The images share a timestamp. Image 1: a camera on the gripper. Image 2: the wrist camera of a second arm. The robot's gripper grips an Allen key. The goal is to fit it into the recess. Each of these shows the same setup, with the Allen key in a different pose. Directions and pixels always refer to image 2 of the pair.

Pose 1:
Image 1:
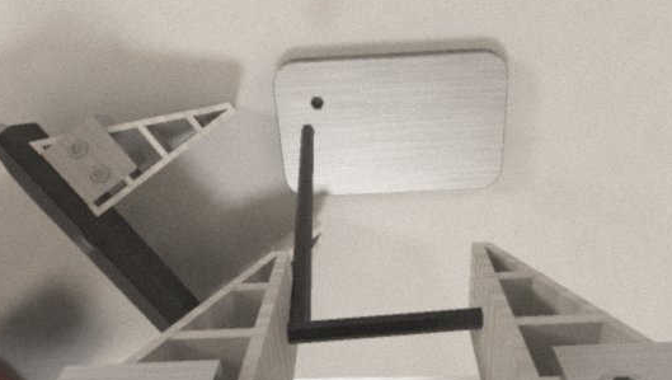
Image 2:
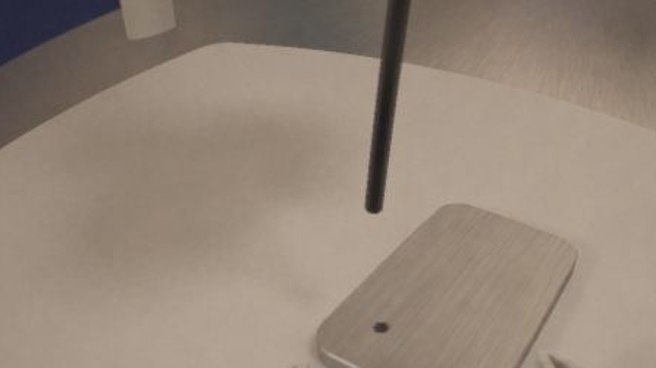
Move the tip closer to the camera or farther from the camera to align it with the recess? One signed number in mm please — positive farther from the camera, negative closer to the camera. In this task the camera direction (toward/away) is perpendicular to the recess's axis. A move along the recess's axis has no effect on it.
-0.9
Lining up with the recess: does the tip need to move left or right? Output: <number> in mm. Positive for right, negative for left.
0.9

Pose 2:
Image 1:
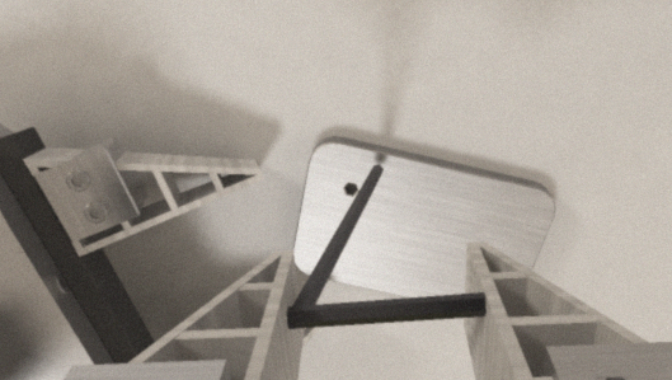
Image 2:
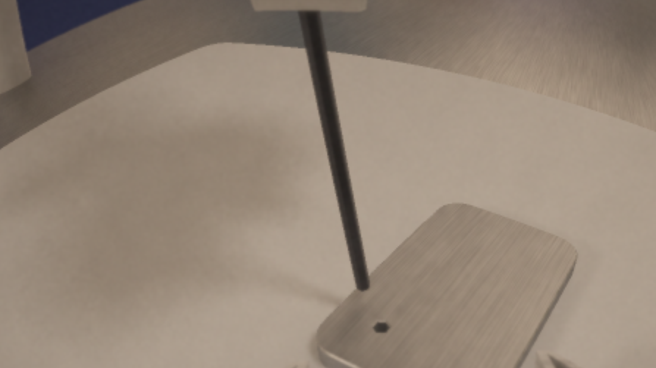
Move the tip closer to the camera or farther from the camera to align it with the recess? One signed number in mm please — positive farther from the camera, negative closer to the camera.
-9.3
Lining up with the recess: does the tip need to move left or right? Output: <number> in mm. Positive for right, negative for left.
3.5
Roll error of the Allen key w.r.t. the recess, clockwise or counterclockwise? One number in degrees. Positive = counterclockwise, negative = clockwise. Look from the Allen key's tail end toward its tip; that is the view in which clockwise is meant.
23
